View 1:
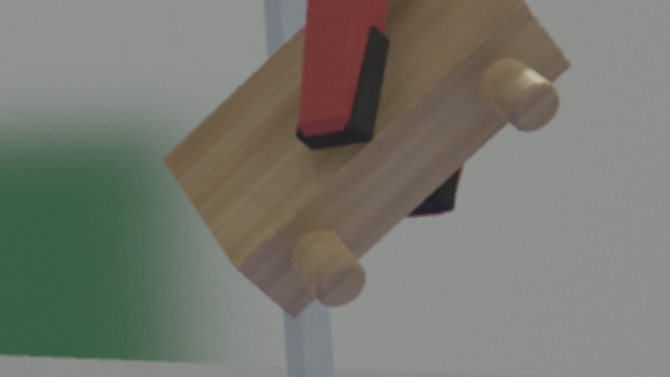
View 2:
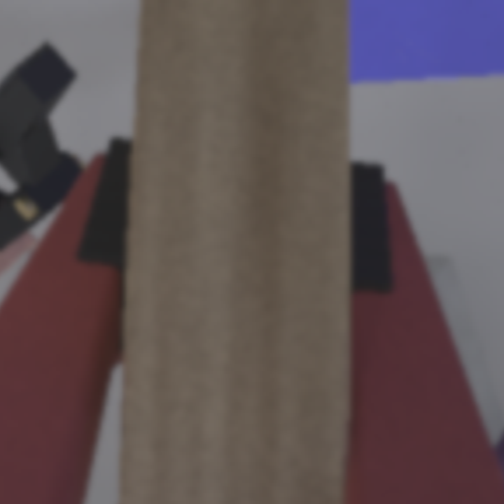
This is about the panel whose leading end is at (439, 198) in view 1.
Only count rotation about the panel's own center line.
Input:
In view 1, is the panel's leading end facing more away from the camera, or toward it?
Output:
Toward
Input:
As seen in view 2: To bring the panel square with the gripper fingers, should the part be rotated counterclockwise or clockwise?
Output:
Clockwise
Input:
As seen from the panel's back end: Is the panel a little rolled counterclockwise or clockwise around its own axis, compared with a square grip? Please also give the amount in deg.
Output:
5 degrees counterclockwise
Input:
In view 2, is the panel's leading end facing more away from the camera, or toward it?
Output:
Away
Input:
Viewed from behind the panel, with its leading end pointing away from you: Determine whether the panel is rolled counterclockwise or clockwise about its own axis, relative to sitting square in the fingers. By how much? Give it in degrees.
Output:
5 degrees counterclockwise
